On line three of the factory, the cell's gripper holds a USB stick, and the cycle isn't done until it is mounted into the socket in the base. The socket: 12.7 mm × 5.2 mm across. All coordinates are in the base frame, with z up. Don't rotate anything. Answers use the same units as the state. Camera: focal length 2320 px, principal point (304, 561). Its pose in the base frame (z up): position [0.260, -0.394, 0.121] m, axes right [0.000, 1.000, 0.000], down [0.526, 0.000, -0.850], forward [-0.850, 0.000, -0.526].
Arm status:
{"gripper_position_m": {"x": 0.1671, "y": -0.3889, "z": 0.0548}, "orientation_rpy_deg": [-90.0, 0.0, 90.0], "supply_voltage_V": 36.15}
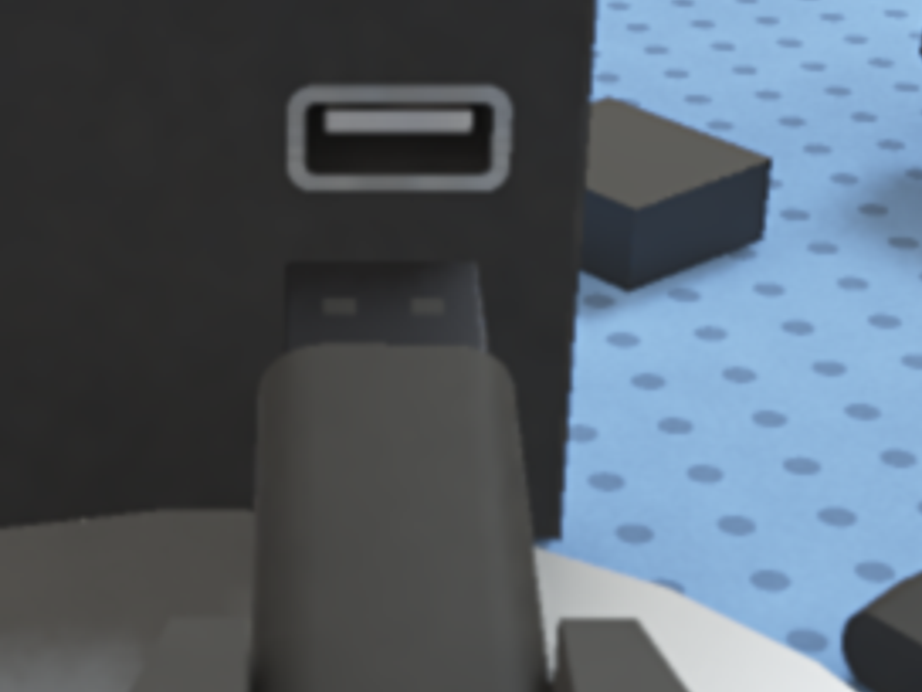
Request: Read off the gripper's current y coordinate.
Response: -0.3889 m
